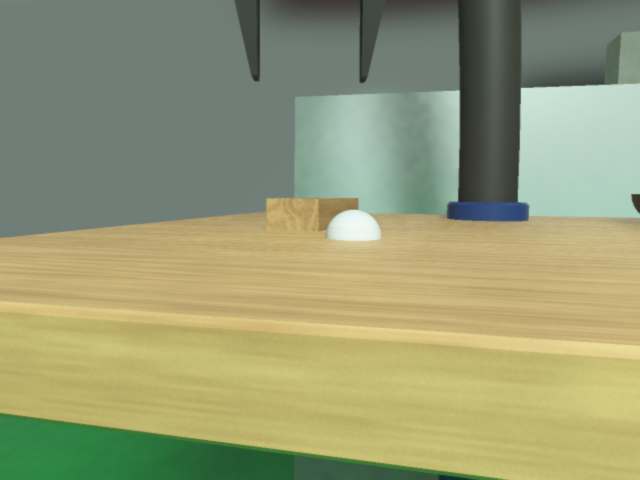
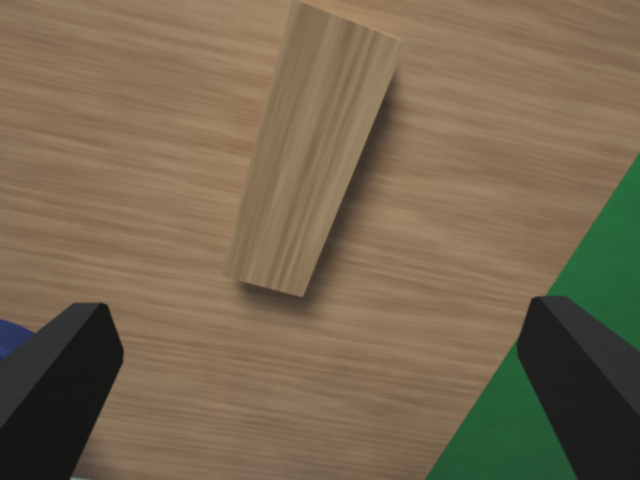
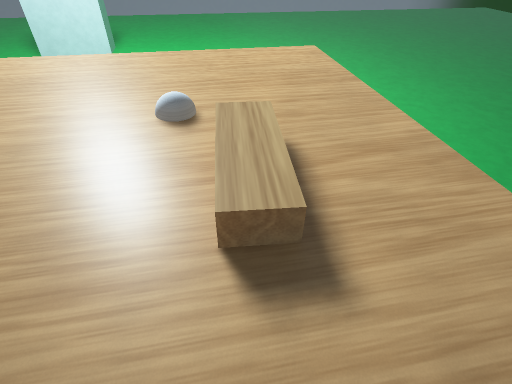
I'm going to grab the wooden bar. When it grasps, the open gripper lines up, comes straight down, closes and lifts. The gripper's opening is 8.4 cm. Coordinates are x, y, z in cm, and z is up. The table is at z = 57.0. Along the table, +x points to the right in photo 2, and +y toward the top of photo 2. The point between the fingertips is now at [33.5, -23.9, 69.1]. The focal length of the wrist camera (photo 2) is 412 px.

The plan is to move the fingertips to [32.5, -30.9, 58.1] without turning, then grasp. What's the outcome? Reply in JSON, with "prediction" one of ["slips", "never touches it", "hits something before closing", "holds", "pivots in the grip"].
{"prediction": "slips"}

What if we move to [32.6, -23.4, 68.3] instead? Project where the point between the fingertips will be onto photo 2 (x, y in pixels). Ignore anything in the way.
[274, 280]

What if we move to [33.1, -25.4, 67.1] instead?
[302, 312]

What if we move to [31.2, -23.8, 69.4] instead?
[200, 333]

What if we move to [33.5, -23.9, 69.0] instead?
[320, 319]

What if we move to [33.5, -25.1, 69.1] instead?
[320, 363]

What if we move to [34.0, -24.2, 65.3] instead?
[334, 237]

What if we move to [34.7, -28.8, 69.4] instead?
[363, 468]
